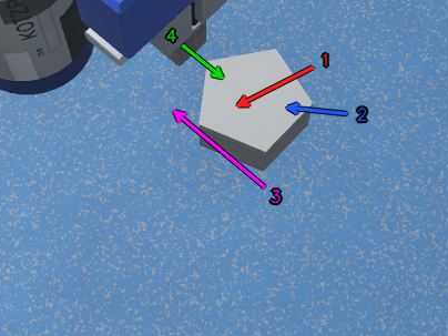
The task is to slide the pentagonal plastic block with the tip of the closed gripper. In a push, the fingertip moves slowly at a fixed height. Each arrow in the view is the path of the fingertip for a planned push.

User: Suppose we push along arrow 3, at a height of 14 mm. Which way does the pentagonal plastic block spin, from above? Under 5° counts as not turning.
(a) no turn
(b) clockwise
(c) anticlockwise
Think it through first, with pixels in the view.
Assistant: The push goes from (264, 186) to (175, 112).
In the view, it goes mostly left.
The center of mass is at (251, 108).
The push's line passes below the center of mass.
Pushing left, below the center of mass, turns it clockwise.
Answer: b
